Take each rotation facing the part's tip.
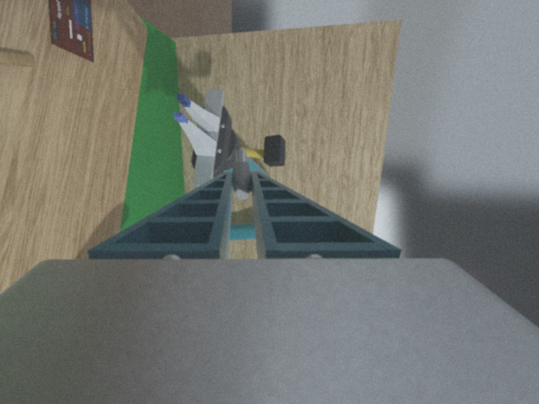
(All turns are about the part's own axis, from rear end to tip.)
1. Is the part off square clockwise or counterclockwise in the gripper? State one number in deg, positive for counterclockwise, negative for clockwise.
-6
